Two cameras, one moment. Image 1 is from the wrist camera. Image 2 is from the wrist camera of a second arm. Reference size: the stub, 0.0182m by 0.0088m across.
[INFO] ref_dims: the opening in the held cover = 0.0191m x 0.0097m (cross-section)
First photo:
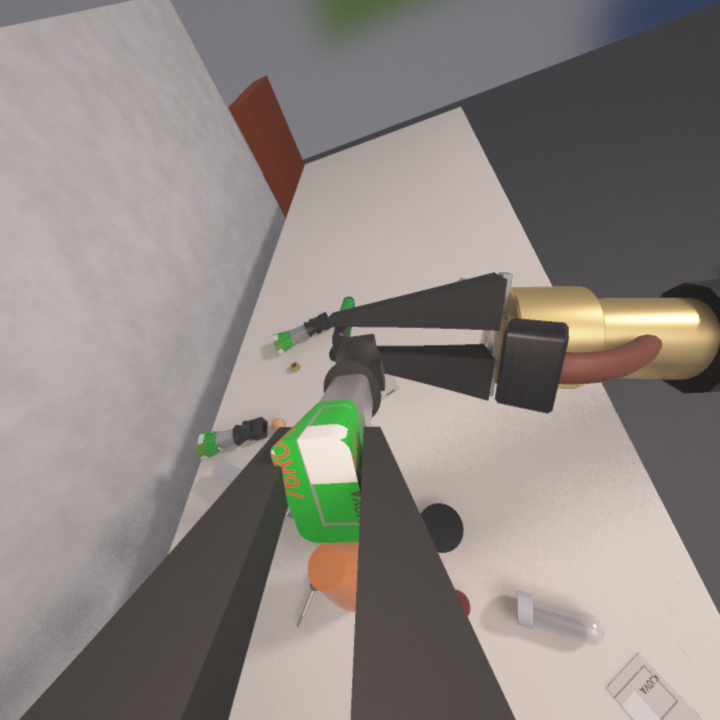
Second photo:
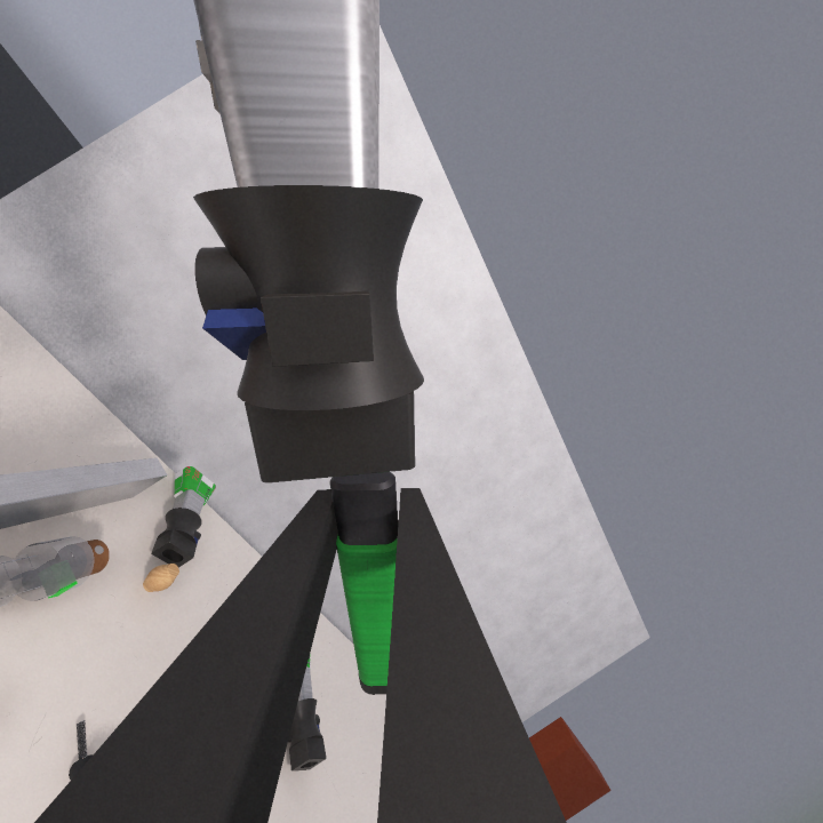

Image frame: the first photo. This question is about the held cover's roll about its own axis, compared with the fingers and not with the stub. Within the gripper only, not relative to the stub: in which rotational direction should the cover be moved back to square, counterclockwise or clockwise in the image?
Clockwise
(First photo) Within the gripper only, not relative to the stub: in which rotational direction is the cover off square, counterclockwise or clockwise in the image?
Counterclockwise
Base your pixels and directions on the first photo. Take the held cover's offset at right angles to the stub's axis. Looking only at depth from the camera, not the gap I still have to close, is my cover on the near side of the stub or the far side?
It's on the near side.
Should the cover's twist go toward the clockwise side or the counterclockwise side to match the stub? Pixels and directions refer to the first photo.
clockwise
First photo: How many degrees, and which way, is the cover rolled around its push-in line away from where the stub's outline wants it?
9° counterclockwise.
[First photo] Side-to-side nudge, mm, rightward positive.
-16.6 mm
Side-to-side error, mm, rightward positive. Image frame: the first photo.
16.6 mm
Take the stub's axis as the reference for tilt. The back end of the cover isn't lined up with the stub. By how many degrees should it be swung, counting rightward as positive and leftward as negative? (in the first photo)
+5°
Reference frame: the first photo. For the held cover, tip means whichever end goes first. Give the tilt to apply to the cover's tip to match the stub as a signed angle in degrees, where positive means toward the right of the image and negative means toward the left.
-5°
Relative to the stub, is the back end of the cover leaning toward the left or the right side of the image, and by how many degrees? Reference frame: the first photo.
Toward the left side, 5 degrees
